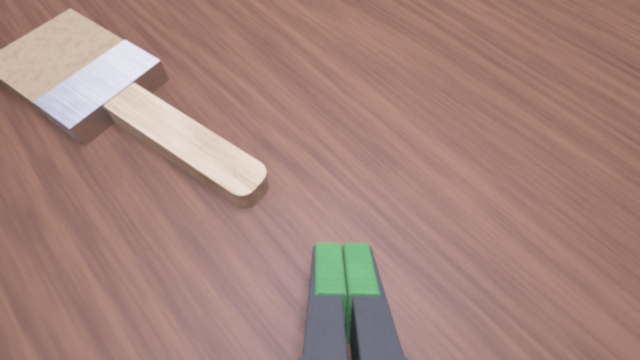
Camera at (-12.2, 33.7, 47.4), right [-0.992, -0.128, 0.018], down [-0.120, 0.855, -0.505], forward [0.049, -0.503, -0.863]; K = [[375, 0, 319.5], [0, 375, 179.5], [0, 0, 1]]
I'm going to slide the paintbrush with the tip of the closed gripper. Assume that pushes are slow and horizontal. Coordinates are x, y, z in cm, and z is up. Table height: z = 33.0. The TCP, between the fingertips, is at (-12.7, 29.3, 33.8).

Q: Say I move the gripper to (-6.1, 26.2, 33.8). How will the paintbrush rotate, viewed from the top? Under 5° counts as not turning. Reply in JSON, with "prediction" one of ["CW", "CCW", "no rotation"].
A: {"prediction": "no rotation"}

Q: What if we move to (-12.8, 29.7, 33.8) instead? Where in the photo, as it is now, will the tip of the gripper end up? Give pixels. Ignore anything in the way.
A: (341, 277)
